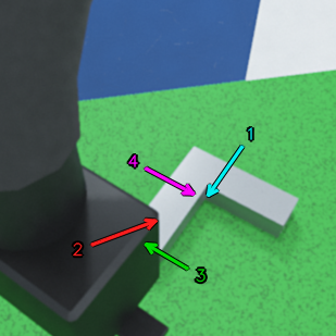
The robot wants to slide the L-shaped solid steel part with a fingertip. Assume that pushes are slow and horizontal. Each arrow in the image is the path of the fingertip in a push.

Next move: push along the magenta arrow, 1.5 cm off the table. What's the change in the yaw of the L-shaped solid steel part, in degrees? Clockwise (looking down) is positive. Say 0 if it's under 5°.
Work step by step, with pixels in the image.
The push goes from (146, 168) to (192, 193).
In the image, it goes mostly right.
The center of mass is at (206, 201).
The push's line passes through the center of mass.
Pushing right, through the center of mass, slides it with almost no turn.
Answer: 0
